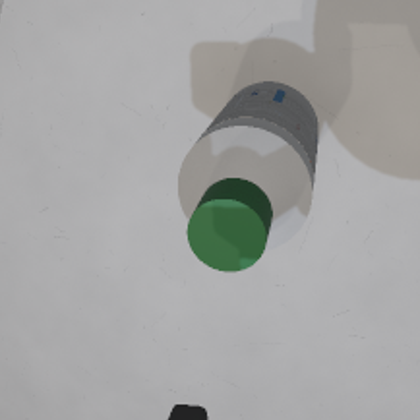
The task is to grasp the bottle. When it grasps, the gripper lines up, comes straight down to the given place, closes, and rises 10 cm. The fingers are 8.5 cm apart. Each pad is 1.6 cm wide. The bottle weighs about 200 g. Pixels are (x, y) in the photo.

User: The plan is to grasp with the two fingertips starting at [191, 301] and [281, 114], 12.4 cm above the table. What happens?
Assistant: It's held firmly, and lifts cleanly.
